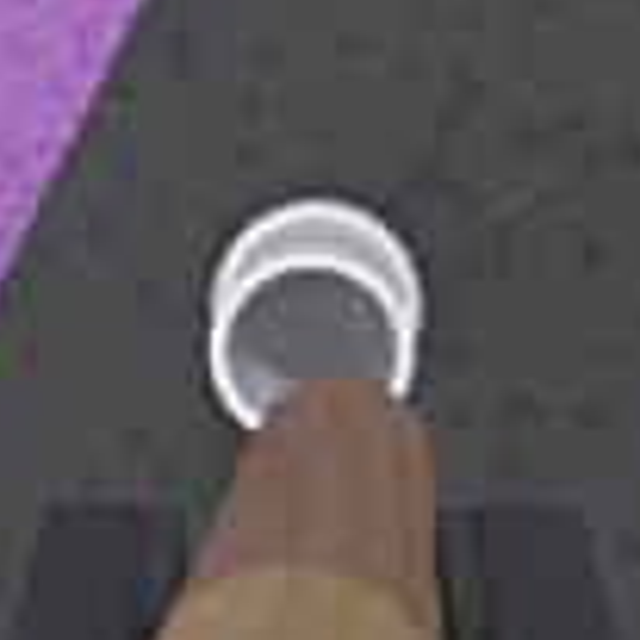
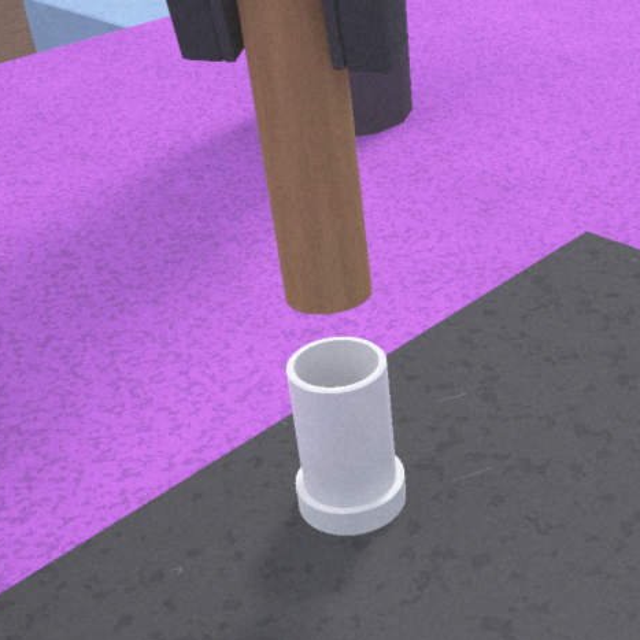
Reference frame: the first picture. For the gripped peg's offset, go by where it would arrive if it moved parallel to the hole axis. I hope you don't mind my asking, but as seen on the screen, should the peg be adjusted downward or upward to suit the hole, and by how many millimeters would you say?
Upward, 7.6 mm
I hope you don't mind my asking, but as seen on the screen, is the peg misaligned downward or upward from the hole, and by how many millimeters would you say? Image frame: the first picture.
Downward, 7.6 mm
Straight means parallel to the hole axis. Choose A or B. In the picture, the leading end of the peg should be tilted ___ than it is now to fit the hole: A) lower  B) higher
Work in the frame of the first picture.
B
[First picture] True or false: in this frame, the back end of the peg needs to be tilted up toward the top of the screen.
False
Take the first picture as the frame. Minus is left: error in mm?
3.5 mm
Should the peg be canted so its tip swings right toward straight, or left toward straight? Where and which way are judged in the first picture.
Left
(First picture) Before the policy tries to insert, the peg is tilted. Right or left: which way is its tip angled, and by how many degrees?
Right, 2 degrees
